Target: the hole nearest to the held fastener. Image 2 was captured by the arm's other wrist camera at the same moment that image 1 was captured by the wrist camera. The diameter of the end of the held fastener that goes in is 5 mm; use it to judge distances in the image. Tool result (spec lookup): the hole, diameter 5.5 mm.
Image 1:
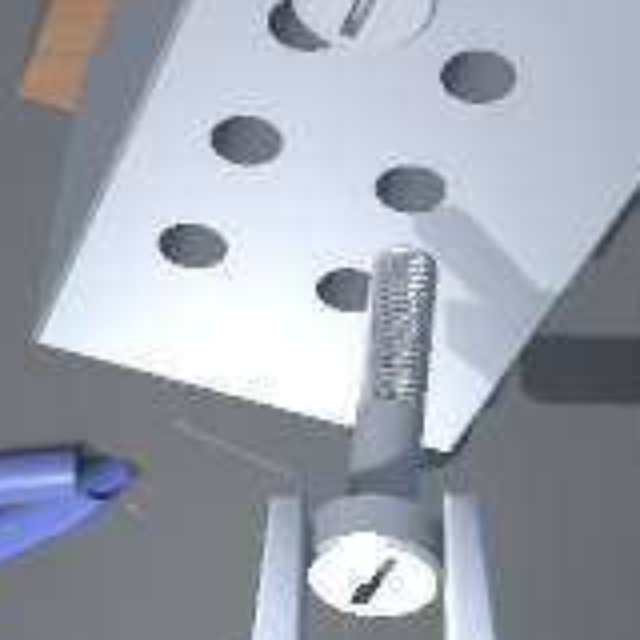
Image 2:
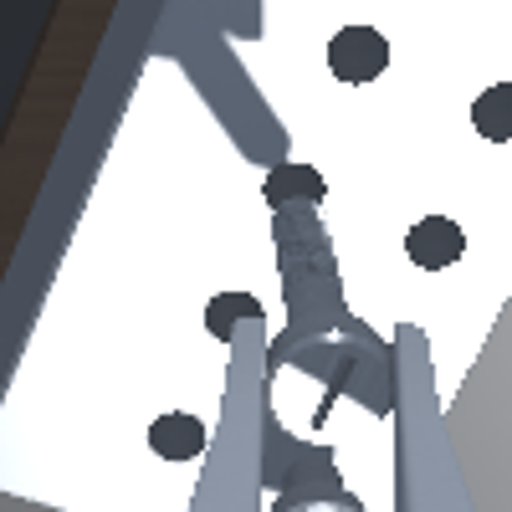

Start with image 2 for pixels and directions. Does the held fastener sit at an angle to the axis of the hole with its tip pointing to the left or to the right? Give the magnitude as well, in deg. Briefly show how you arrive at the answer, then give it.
Tip at (299, 222)
20 mm back along its center line: (322, 342)
If it were straight, that would be at (312, 342)
The difference has a component of 10.4 px to the right
At about 13.53 px/mm, that's 10.4 / 13.53 = 0.8 mm
Its rear end leans asin(0.8 / 20) = 2° that way, so its tip points to the left
Final answer: Left, 2°
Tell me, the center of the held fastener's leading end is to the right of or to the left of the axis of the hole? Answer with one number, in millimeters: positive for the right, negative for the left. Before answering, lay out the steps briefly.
Tip at (299, 222), hole at (294, 189)
Gap along the axis ≈ 7.2 mm
Pushed straight in, it lands at (295, 184)
Its miss has a component of 2.0 px to the right
Scale that way ≈ 11.82 px/mm
Offset = 2.0 / 11.82 = 0.2 mm
Final answer: +0.2
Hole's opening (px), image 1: (410, 189)
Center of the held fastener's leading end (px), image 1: (405, 265)
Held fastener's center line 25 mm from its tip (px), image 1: (376, 551)
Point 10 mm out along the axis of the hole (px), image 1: (405, 290)
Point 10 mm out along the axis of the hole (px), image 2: (299, 243)
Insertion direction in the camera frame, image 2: [-0.12, -0.52, 0.85]
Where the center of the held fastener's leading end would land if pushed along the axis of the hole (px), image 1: (409, 193)
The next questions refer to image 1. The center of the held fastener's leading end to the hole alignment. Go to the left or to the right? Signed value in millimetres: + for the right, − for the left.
+0.1
